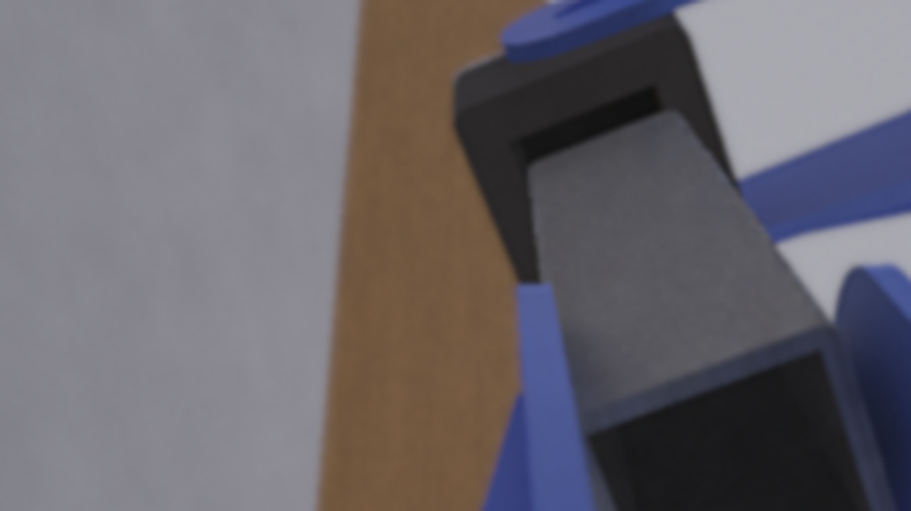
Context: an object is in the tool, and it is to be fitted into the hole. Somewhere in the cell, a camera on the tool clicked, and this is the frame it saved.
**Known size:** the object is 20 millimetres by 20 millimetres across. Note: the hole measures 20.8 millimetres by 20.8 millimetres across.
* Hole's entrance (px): x=608, y=184
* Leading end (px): x=628, y=213
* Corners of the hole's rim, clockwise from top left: x=508, y=142, x=656, y=83, x=704, y=225, x=564, y=279
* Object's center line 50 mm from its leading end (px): x=676, y=334
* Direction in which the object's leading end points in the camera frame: [-0.06, -0.43, 0.90]
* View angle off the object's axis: 14°
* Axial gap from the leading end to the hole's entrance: 17.5 mm
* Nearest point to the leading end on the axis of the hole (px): x=621, y=227
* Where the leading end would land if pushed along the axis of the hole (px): x=615, y=171
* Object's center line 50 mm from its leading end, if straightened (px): x=684, y=383

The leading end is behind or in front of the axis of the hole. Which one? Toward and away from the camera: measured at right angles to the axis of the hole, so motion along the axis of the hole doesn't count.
In front

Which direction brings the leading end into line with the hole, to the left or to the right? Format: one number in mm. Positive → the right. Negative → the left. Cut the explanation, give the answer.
-1.4

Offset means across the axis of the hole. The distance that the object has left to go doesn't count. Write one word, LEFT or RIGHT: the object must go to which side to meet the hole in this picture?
LEFT

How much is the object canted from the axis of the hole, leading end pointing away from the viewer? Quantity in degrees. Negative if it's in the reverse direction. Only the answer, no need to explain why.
6

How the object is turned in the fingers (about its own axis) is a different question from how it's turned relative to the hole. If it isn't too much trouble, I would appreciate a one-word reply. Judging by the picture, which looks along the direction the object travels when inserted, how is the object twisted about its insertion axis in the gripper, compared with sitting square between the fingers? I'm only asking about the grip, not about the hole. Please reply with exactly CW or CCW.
CCW

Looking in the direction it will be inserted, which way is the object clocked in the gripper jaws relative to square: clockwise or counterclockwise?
Counterclockwise
